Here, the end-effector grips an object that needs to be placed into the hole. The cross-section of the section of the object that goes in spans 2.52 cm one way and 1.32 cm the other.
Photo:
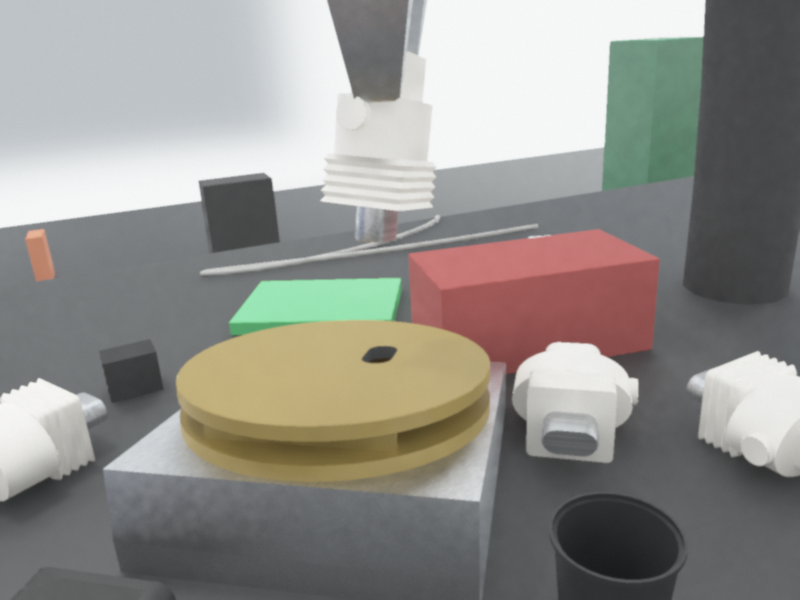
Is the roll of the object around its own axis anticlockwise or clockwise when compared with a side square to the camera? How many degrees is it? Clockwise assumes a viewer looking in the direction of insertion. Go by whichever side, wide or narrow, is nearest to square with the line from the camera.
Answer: Clockwise, 25°
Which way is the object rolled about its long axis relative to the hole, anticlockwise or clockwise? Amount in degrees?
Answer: Clockwise, 12°
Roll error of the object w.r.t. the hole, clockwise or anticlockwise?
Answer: Clockwise
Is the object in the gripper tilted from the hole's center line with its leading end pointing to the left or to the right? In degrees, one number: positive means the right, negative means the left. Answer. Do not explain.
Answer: -7
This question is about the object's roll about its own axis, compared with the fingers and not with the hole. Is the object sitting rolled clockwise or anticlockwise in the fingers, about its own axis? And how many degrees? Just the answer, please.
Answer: Clockwise, 18°
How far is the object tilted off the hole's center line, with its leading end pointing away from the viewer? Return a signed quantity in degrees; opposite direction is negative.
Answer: -1
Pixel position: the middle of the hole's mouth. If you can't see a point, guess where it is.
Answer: (379, 354)
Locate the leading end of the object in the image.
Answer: (375, 239)
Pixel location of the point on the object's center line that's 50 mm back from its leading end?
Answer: (384, 124)
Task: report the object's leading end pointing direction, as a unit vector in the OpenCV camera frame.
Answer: [-0.09, 0.98, 0.20]
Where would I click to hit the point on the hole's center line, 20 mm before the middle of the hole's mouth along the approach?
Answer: (378, 312)
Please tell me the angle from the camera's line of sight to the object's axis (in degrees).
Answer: 83°
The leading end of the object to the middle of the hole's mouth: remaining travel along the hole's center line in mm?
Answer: 53.8 mm
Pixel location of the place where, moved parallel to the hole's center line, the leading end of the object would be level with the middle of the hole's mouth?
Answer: (379, 354)
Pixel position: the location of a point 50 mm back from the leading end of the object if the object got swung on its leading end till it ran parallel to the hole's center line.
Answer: (371, 123)
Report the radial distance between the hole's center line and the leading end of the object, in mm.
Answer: 0.1 mm
